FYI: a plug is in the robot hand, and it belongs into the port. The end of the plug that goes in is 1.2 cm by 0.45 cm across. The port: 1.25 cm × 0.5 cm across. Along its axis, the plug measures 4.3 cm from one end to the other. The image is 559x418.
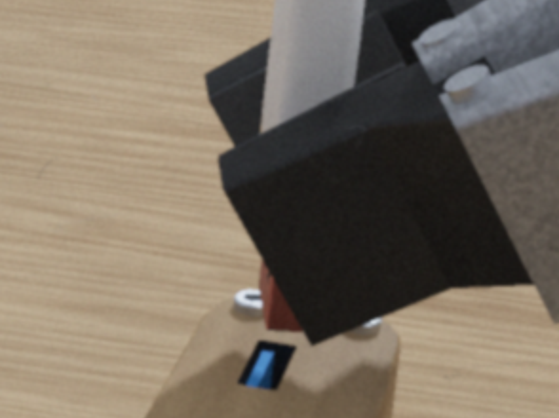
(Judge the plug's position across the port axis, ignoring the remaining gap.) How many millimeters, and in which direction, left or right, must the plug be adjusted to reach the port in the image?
0.9 mm, left
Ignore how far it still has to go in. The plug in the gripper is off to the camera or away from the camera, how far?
Away from the camera, 1.9 mm.
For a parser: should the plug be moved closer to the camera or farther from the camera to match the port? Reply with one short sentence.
It should be moved closer to the camera.
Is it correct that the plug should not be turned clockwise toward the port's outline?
No
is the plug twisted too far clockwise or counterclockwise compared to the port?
counterclockwise
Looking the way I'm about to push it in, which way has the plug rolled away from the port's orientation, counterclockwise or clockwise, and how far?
Counterclockwise, 17°.
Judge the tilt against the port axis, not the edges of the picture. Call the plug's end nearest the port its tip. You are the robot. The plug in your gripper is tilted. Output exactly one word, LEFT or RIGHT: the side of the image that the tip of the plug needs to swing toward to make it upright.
RIGHT
